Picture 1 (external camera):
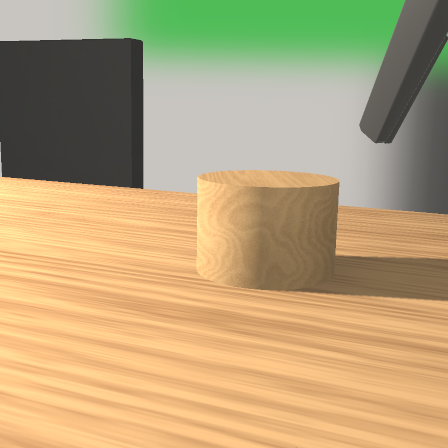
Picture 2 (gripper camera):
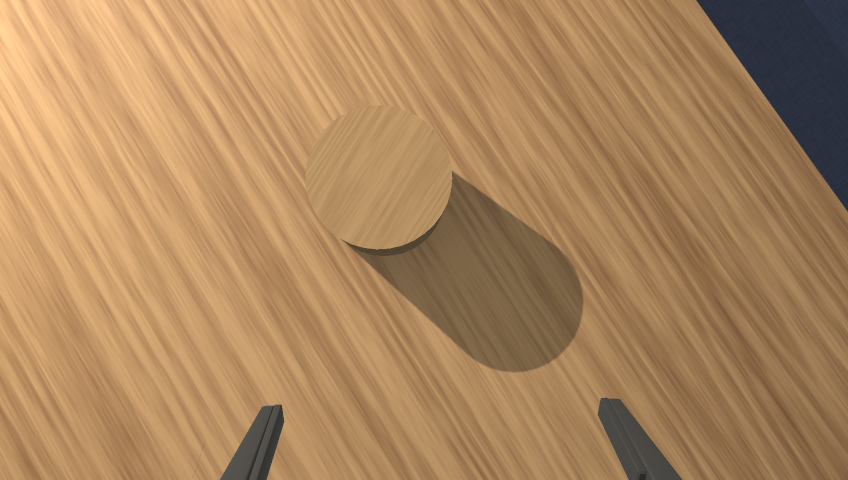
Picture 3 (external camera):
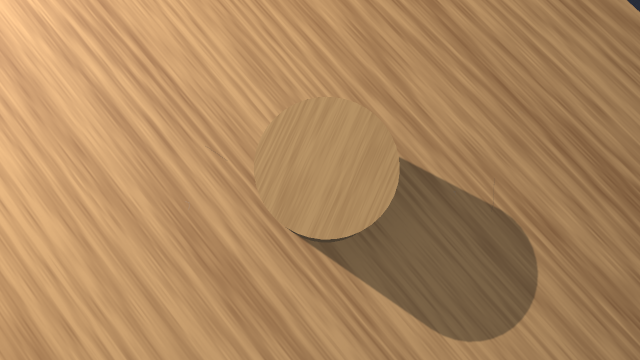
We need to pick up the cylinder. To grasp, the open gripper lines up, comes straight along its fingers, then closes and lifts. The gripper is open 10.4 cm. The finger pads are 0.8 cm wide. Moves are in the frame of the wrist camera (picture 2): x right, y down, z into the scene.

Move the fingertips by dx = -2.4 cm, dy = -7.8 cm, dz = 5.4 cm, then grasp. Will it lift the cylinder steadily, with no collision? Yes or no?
Yes

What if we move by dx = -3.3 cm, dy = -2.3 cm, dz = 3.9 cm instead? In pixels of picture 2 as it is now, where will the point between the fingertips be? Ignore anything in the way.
(359, 319)

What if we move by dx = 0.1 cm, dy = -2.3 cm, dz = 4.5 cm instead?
(440, 317)

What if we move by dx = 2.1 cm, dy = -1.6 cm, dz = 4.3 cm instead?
(489, 334)

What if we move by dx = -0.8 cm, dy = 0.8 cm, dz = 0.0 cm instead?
(418, 433)
